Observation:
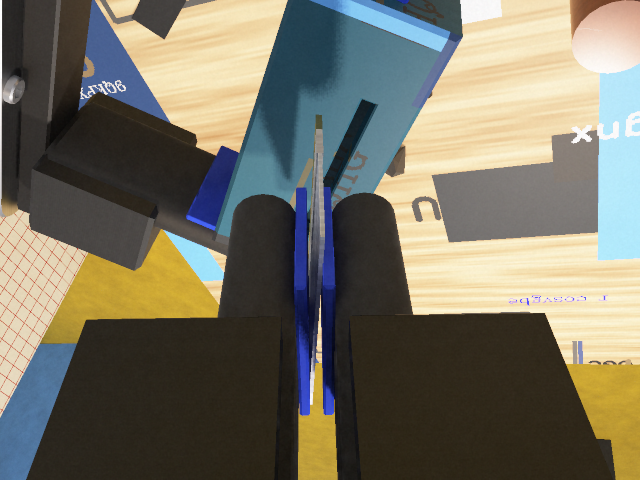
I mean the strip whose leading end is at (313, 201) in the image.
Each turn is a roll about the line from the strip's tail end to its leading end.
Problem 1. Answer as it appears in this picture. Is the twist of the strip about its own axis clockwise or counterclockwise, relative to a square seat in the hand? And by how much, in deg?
clockwise, 3 deg
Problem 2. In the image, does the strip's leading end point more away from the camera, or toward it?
away
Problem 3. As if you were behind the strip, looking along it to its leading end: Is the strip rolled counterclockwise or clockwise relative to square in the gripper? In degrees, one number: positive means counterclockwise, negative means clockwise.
-3
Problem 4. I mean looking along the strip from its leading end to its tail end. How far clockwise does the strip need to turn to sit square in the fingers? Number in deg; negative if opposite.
3
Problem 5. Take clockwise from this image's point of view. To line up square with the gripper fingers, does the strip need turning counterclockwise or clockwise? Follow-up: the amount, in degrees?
counterclockwise, 3 deg
